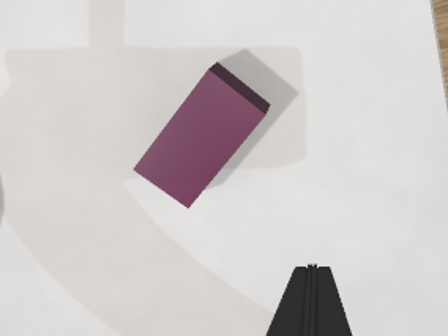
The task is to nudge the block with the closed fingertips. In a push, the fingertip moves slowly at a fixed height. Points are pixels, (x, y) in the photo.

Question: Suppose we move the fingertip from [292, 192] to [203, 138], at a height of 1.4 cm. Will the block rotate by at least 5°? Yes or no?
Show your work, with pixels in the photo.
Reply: In the photo, it goes mostly left.
The center of mass is at [202, 136].
The push's line passes through the center of mass.
Pushing left, through the center of mass, slides it with almost no turn.
Answer: No
